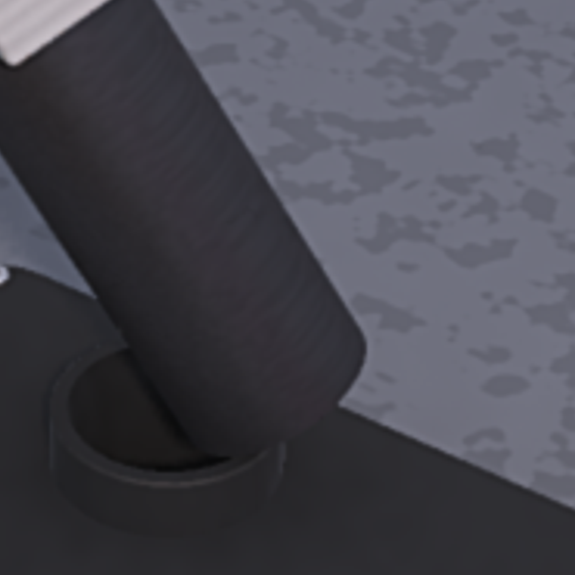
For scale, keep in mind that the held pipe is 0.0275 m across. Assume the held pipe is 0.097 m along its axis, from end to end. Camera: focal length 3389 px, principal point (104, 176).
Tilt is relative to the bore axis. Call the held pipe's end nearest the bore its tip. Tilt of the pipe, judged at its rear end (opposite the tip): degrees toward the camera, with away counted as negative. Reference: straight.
-4°
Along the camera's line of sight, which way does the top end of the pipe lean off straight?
Away from the camera
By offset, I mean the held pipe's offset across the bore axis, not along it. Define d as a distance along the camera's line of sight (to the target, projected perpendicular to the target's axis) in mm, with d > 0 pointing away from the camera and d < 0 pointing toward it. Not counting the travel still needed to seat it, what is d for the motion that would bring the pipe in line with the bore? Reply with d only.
4.3
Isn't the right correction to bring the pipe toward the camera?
No
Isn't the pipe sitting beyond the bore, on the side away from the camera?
No
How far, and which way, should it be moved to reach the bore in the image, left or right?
14.7 mm left
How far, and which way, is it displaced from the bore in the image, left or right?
14.7 mm right
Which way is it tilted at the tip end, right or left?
right
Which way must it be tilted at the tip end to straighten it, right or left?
left
